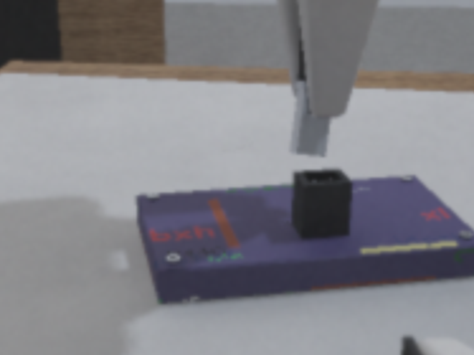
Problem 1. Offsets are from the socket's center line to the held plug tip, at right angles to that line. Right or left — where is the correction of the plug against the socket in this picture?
Right

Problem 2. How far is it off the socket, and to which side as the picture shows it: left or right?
5.0 mm to the left

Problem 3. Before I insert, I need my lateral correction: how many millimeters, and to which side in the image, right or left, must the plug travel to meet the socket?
5.0 mm, right

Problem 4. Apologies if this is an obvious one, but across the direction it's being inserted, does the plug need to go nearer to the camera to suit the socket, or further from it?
nearer

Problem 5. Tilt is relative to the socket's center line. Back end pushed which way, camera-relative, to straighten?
Toward the camera.

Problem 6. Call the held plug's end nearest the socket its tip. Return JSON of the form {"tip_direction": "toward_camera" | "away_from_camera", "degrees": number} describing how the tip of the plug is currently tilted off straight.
{"tip_direction": "toward_camera", "degrees": 16.9}

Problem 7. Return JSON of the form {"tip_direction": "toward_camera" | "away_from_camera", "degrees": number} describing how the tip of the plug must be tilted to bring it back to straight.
{"tip_direction": "away_from_camera", "degrees": 16.9}
